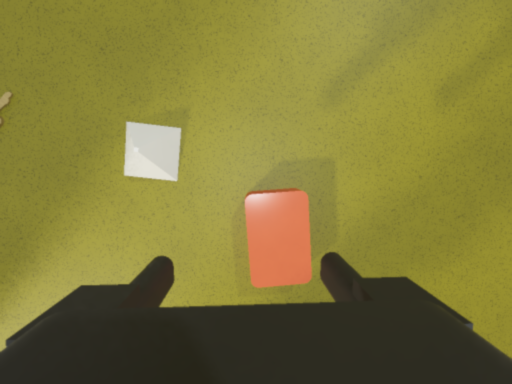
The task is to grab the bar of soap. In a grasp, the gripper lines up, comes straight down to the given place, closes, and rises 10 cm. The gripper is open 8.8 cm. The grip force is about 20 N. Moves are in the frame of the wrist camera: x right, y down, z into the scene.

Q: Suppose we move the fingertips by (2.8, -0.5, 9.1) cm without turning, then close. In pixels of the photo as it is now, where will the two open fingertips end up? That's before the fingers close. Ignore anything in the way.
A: (234, 234) and (321, 233)

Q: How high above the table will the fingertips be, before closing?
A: 1.3 cm

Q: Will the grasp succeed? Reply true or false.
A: true

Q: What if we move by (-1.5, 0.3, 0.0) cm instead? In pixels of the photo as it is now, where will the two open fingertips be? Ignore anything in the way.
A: (148, 277) and (295, 273)

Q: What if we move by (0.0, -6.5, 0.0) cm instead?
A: (174, 163) and (320, 162)

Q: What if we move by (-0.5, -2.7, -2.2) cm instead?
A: (148, 234) and (323, 231)

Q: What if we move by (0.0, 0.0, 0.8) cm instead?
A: (179, 267) and (316, 264)

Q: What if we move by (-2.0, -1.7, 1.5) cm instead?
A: (152, 239) and (284, 236)

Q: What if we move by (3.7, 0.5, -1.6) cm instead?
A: (233, 293) and (397, 288)
